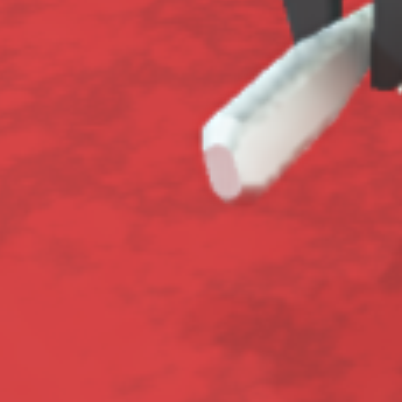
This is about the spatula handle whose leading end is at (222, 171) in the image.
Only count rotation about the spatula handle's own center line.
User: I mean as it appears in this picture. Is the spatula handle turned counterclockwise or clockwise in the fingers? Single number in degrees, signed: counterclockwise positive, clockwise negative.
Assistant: +15
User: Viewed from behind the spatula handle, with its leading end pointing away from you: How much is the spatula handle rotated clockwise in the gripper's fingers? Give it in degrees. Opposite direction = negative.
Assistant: +15
